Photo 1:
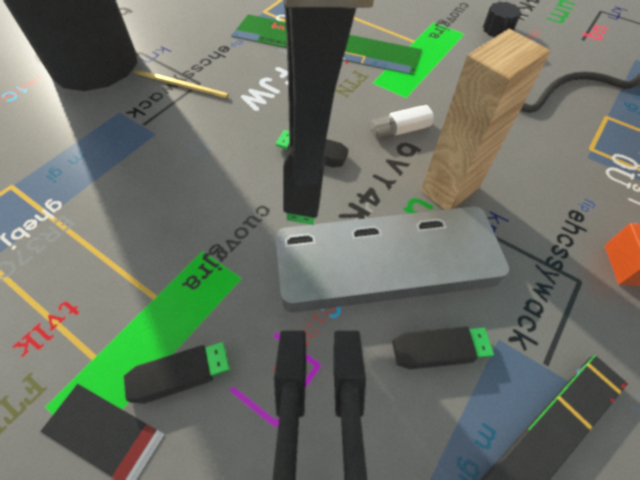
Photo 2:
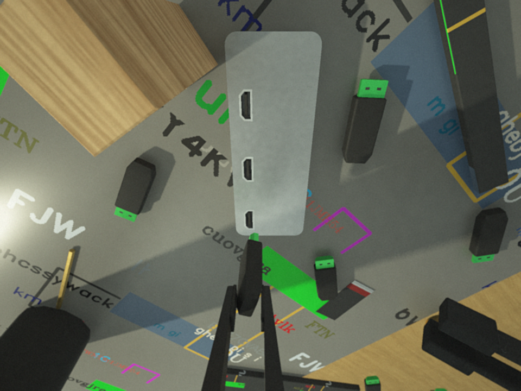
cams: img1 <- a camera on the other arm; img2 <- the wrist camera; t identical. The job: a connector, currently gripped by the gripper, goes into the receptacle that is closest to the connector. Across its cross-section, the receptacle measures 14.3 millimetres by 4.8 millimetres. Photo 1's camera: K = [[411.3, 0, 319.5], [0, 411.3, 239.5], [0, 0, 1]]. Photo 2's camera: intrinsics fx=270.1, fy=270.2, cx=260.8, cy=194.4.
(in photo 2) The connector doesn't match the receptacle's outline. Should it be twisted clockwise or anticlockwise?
anticlockwise
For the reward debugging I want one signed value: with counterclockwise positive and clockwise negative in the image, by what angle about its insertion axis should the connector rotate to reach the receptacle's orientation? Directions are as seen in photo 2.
18°
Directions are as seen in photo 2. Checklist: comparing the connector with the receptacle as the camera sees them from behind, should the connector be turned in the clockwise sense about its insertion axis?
No
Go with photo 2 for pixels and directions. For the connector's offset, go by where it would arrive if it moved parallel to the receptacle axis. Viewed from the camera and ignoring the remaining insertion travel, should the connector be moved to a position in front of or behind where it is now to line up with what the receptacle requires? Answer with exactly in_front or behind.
behind
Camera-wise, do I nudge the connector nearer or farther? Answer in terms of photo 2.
farther
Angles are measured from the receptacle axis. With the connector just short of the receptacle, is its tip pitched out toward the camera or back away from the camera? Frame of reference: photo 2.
Back away from the camera
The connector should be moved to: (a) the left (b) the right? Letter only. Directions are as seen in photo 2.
a
